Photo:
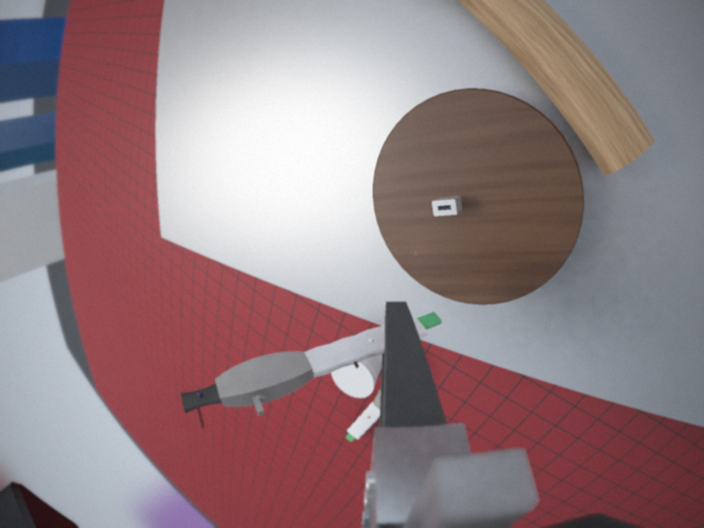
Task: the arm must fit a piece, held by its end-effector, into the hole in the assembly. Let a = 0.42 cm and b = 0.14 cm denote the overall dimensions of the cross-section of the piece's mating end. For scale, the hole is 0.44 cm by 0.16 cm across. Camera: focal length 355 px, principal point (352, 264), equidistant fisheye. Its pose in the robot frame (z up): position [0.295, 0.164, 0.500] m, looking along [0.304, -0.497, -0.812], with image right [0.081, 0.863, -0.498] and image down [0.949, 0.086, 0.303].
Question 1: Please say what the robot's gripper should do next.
Swing the piece's tail end 34.4° right and 5.6° up in the image, pivoting on its leading end. Roll it 27.1° counterclockwise, as seen from its tail end. Move the piece 5.4 mm left and 29.5 mm up in the image. Then slide it straight in.

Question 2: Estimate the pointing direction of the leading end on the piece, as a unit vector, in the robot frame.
[-0.04, 0.57, -0.82]

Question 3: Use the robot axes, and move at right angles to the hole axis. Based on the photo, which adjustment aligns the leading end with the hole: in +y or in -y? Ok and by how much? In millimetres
-y, 2.6 mm

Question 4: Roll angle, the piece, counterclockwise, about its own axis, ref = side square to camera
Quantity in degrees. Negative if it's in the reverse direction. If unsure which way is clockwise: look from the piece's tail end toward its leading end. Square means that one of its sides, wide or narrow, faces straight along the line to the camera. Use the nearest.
34.1

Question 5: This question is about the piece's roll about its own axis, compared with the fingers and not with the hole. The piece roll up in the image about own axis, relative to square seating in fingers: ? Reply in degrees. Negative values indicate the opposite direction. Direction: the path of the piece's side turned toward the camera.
-5.8

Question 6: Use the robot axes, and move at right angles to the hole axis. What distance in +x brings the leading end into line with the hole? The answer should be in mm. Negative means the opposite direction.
-29.8

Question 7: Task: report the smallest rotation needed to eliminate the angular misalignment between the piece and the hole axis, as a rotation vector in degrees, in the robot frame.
[-35, -3, 0]

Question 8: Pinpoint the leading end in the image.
(437, 317)

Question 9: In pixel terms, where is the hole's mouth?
(444, 207)

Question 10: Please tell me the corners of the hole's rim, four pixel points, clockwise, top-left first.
(437, 205), (450, 204), (451, 209), (438, 210)

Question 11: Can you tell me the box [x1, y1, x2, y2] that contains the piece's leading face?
[433, 311, 442, 323]

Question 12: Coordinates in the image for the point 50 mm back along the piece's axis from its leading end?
(274, 376)

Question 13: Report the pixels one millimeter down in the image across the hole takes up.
3.1

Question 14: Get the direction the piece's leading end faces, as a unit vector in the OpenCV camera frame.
[0.90, -0.24, 0.37]

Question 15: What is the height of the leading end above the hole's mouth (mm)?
16.7 mm

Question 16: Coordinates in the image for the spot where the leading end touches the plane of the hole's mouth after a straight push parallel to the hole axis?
(452, 296)
